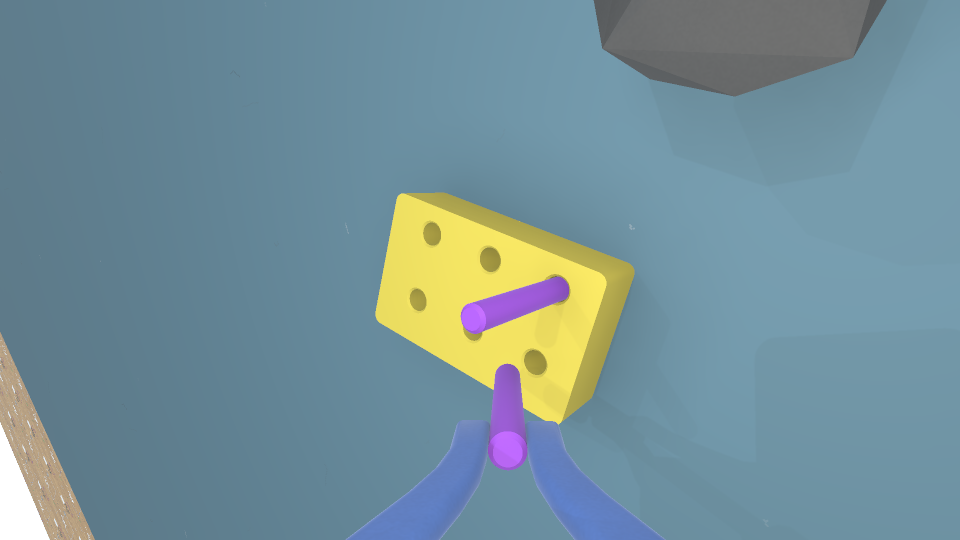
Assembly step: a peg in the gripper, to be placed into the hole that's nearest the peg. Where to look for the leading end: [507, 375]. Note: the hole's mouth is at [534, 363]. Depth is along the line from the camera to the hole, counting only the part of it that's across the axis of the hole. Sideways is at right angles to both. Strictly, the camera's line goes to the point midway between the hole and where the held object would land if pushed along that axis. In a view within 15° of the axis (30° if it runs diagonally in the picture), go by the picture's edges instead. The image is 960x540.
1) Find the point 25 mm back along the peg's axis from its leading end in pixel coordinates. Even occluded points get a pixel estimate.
[507, 395]
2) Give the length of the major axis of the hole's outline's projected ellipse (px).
26
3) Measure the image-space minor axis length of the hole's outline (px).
21
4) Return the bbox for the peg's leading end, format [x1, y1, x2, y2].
[498, 366, 516, 384]
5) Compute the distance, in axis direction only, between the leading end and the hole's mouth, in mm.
15
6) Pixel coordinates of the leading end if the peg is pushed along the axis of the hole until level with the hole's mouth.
[529, 363]
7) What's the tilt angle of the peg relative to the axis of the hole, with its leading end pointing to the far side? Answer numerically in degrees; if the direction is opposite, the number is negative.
31
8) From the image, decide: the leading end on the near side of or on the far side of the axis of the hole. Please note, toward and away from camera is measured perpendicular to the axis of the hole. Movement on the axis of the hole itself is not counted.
far side
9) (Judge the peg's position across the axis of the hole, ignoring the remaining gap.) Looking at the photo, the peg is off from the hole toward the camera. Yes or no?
No
